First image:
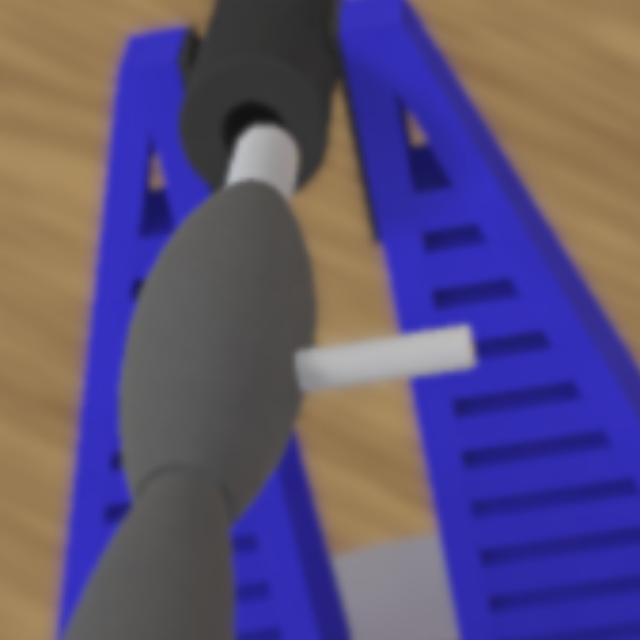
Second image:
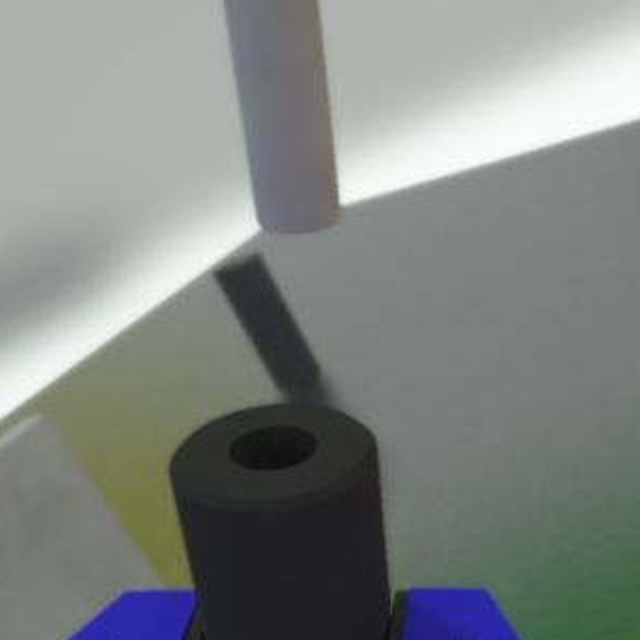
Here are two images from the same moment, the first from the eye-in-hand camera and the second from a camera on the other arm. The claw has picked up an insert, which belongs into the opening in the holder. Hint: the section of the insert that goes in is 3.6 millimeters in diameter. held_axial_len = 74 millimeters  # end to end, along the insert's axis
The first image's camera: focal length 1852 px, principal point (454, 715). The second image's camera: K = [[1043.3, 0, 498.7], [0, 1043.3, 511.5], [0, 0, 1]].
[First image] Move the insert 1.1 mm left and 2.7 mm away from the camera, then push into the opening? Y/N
Yes. It's already straight, so go ahead.
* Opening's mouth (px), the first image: (253, 133)
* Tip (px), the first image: (267, 155)
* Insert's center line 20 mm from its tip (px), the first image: (233, 299)
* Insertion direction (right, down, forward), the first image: [-0.01, -0.60, 0.80]
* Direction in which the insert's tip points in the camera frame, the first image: [0.01, -0.60, 0.80]
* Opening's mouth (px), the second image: (273, 447)
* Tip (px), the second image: (299, 221)
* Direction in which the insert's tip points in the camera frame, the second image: [0.02, 0.83, 0.56]
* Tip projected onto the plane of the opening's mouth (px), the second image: (324, 426)
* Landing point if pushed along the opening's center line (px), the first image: (278, 97)
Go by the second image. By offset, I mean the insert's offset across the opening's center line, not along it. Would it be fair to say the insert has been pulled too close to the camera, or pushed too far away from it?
pushed
